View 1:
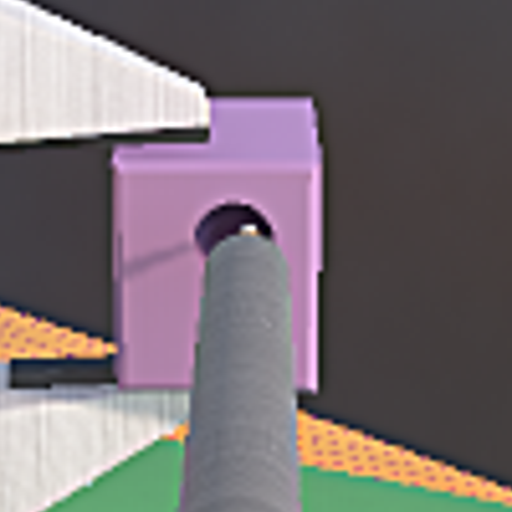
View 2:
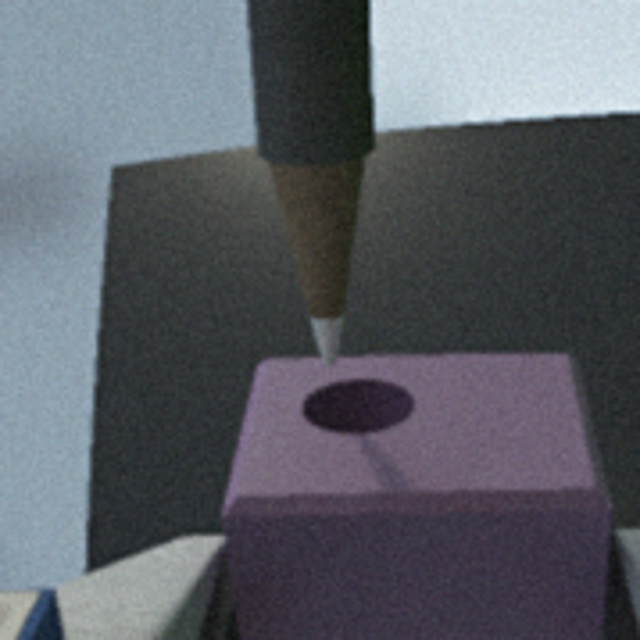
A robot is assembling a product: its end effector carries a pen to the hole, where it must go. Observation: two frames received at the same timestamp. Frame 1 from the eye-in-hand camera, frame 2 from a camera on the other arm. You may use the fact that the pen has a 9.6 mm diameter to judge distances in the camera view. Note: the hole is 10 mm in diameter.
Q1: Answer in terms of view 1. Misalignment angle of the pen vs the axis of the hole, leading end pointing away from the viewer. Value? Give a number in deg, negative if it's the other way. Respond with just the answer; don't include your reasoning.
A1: 0.0
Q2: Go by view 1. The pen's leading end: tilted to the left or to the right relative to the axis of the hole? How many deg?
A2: 0.0 degrees
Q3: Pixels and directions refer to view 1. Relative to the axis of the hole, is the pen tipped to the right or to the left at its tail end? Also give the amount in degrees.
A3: 0.0 degrees
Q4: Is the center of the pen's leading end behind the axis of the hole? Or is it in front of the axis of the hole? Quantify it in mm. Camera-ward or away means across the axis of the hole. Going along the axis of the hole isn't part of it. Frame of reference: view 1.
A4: 2.5 mm in front
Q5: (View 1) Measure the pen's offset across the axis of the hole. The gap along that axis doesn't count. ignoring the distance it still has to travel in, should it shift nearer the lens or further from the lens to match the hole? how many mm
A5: further from the lens, 2.5 mm
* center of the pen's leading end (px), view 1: x=248, y=229
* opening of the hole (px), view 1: x=233, y=241
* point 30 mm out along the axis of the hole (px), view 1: x=229, y=313
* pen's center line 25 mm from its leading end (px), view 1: x=246, y=288
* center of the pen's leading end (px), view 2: x=330, y=364
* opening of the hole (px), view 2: x=358, y=405
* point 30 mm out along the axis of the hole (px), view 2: x=341, y=70
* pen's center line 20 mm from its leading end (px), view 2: x=316, y=146
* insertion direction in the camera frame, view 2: [0.01, 0.79, 0.61]
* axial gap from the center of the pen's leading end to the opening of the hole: 3.2 mm
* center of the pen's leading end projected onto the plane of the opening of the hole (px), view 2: x=332, y=396
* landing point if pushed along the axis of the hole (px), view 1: x=248, y=223
